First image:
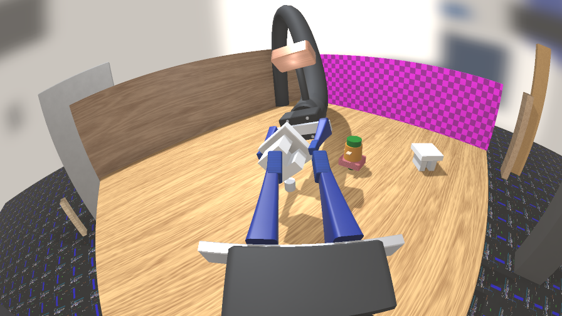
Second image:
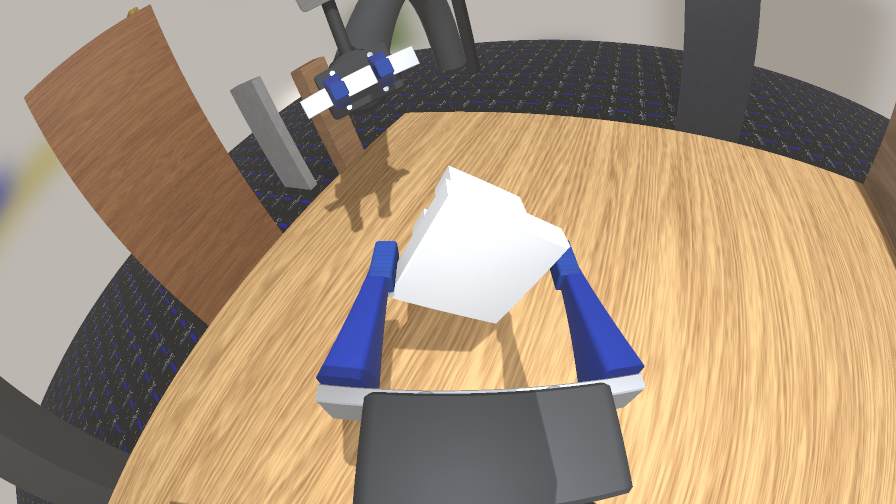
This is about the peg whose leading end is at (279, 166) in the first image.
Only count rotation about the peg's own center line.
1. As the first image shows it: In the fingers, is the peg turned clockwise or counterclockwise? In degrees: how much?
Counterclockwise, 28 deg

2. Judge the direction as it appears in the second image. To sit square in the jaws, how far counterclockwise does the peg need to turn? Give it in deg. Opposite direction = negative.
28

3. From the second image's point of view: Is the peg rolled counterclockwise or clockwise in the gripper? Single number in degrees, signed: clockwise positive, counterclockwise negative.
28

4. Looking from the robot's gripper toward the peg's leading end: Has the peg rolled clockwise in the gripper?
Yes
